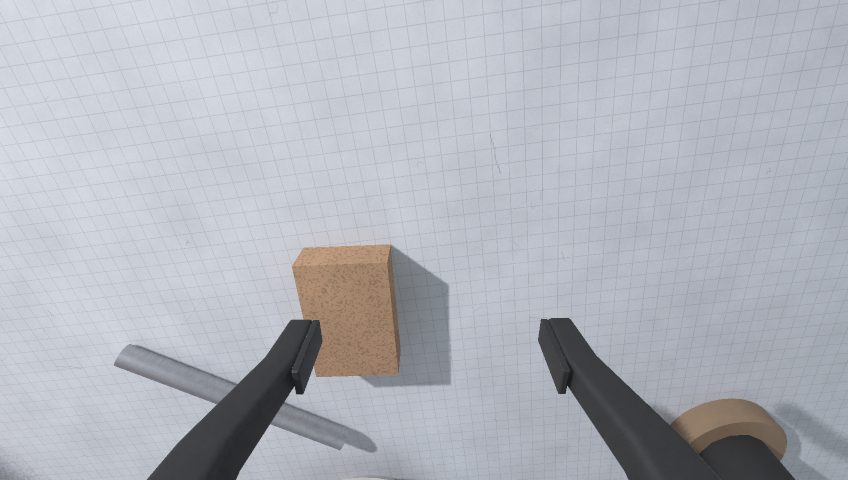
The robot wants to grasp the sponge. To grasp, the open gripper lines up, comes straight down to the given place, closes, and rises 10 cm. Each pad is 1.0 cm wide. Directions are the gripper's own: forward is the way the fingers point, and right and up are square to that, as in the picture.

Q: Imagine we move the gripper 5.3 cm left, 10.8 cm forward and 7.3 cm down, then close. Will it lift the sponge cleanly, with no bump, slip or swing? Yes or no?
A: Yes

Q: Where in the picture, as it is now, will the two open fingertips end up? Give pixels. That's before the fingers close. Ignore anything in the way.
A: [296, 316] and [409, 316]

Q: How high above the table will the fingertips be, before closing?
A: 1.7 cm

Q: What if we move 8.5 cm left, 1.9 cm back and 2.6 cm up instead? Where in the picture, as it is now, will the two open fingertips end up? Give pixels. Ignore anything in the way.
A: [2, 301] and [269, 299]

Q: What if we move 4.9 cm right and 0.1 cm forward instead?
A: [458, 328] and [676, 327]

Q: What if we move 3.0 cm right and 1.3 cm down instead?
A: [406, 357] and [617, 356]

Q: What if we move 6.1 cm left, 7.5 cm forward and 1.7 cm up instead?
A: [235, 212] and [386, 210]
